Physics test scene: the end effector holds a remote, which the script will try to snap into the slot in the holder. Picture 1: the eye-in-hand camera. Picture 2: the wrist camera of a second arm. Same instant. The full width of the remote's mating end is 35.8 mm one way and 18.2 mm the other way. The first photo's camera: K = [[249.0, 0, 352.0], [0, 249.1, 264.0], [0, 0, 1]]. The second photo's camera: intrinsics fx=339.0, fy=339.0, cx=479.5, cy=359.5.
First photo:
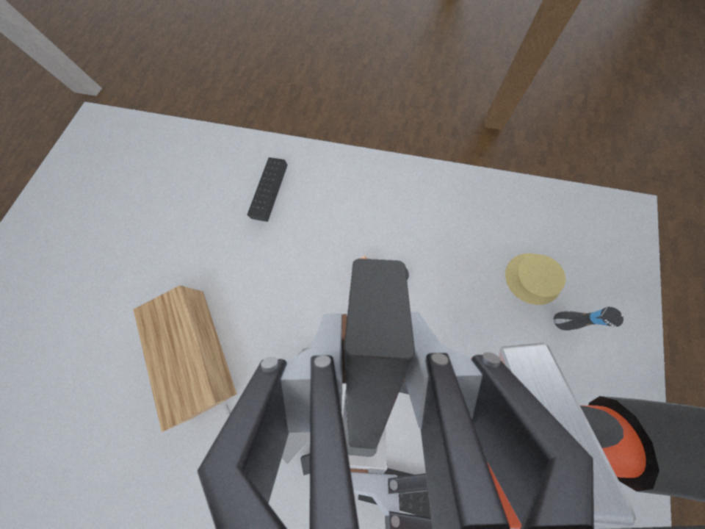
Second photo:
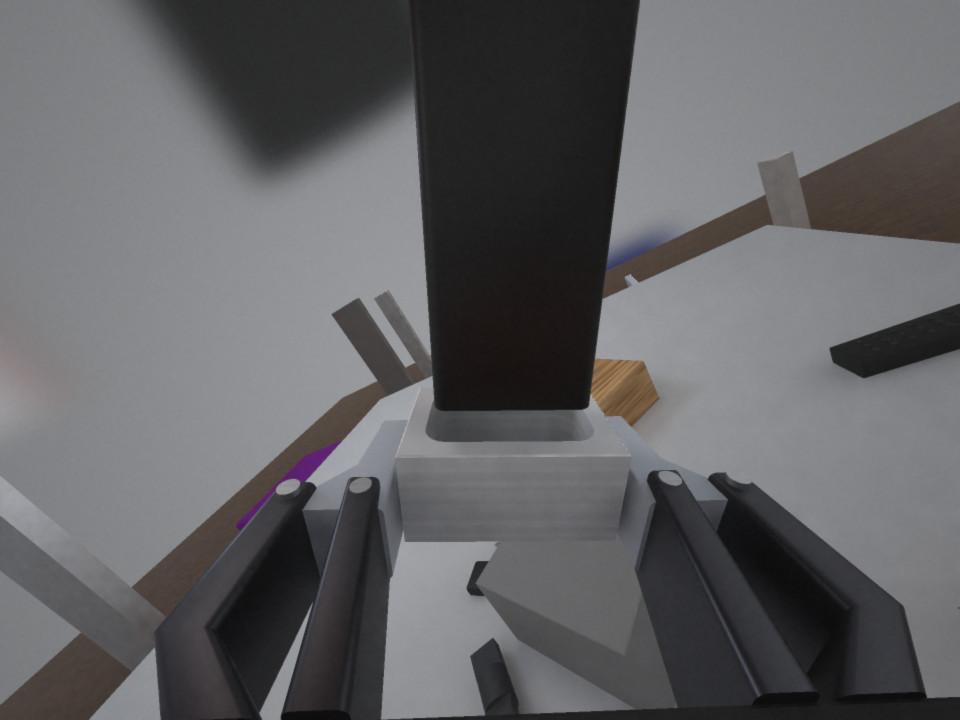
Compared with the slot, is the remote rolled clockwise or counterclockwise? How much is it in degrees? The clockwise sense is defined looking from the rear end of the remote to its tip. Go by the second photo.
0°
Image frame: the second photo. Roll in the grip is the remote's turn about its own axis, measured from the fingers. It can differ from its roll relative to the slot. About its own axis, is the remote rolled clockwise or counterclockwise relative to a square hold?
clockwise
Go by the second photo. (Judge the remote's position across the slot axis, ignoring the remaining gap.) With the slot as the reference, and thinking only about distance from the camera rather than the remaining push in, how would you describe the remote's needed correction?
Further from the camera
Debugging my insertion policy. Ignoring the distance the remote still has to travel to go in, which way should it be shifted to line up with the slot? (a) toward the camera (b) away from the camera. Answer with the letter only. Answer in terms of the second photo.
b
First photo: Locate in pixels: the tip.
x=364, y=414
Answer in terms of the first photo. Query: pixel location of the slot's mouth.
x=360, y=417
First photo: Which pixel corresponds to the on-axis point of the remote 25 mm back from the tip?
x=365, y=403
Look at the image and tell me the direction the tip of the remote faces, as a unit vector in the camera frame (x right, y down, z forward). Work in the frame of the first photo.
[0.00, 0.70, 0.71]
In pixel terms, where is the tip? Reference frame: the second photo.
x=509, y=392
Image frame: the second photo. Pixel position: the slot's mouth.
x=507, y=414
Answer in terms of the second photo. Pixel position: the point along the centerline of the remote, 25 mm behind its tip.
x=511, y=292
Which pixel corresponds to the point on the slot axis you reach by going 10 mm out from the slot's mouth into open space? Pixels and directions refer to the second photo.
x=508, y=380
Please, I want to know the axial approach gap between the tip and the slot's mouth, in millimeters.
7.7
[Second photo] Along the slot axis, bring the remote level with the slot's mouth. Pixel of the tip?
x=508, y=419
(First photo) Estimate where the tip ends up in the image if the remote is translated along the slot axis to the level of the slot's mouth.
x=363, y=418
